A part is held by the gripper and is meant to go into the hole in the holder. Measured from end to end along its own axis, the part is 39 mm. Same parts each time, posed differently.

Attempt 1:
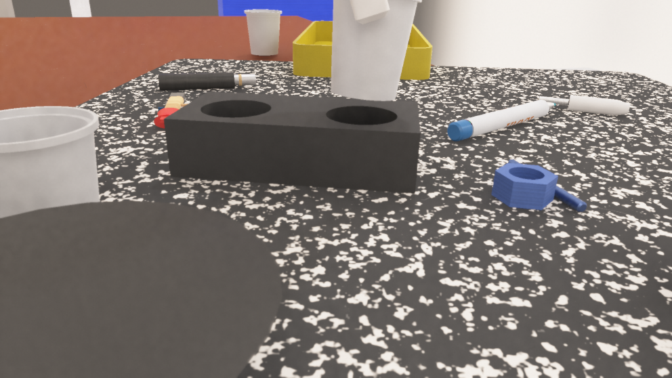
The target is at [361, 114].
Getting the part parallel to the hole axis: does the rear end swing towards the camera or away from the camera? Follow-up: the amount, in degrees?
5 deg towards
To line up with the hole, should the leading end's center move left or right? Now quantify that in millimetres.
0.2 mm left
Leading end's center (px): [362, 94]
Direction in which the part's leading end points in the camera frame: [-0.11, 0.94, 0.32]
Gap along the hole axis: 7.0 mm

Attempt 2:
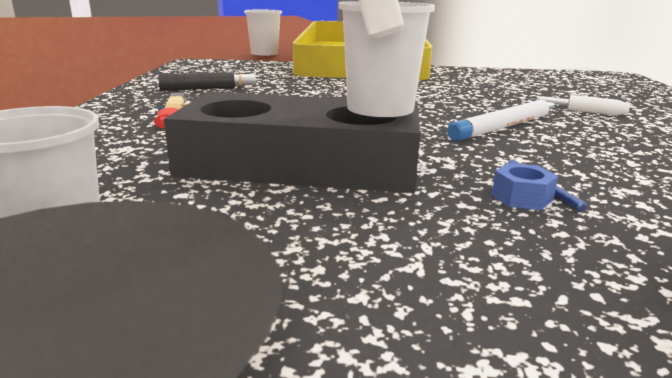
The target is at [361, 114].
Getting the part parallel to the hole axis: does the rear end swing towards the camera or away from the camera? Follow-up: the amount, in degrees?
1 deg towards
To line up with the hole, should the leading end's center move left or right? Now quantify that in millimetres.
7.4 mm left
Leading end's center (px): [380, 108]
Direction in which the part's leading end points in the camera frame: [-0.02, 0.92, 0.39]
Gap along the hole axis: 2.9 mm

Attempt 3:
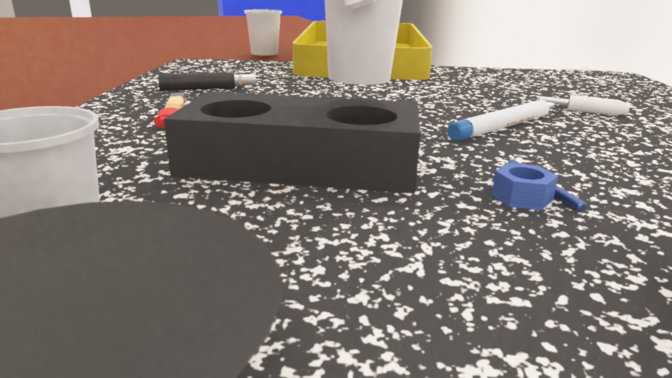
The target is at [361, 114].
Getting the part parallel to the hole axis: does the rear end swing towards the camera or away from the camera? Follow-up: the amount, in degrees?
0 deg
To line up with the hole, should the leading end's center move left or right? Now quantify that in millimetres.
1.6 mm right
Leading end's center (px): [359, 78]
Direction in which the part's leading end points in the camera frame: [-0.04, 0.92, 0.40]
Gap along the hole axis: 10.9 mm

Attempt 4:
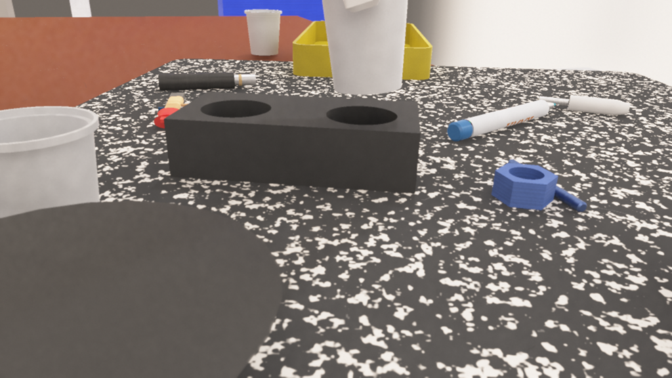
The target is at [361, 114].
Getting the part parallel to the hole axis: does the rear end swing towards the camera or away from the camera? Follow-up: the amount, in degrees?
1 deg towards
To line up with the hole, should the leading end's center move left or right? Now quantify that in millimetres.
2.0 mm left
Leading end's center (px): [367, 87]
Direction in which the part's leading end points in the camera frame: [0.06, 0.92, 0.38]
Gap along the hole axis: 11.1 mm

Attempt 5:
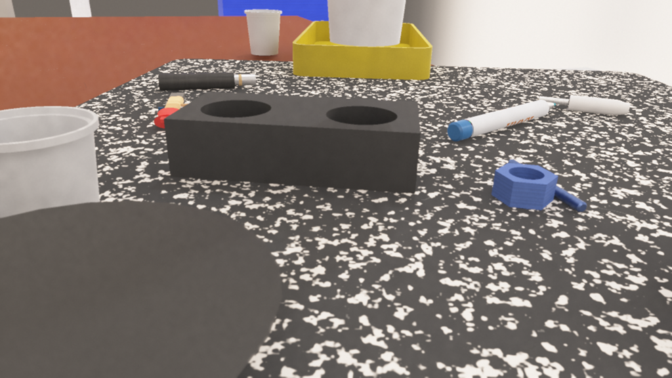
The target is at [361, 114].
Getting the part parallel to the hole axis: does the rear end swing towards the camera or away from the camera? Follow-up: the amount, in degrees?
0 deg
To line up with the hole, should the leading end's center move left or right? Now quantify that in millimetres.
0.0 mm
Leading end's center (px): [364, 41]
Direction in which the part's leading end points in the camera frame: [-0.02, 0.92, 0.40]
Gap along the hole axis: 28.7 mm
